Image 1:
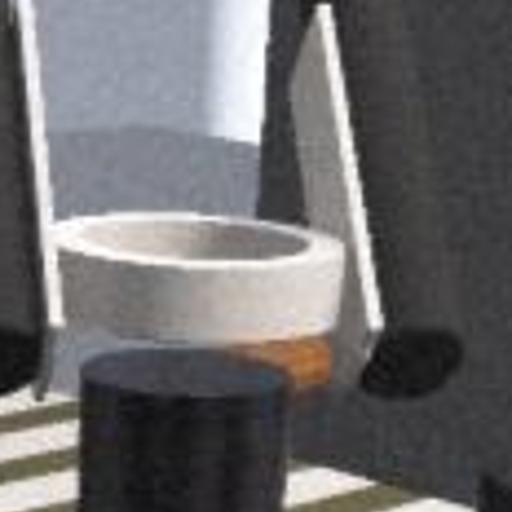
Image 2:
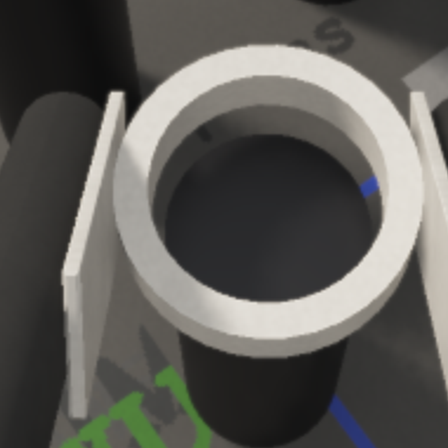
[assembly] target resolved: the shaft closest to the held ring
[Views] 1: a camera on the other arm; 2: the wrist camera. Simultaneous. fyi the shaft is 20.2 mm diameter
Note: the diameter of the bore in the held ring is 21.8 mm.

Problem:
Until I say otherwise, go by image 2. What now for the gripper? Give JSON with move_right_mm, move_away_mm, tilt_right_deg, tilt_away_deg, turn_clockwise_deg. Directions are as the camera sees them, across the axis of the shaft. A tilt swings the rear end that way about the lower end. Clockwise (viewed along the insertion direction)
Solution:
{"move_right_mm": 0.1, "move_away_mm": 0.0, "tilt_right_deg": 1, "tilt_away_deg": 0, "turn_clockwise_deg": 0}
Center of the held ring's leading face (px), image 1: [190, 312]
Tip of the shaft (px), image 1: [186, 371]
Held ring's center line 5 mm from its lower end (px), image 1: [193, 259]
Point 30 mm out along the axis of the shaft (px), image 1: [201, 41]
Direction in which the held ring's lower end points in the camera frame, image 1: [-0.05, 0.93, 0.37]
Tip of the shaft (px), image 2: [268, 229]
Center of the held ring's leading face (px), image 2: [267, 210]
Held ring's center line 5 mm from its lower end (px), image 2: [268, 191]
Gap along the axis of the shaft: 6 mm
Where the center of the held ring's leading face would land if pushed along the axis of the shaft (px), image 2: [266, 229]
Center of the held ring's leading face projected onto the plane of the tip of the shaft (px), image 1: [187, 371]
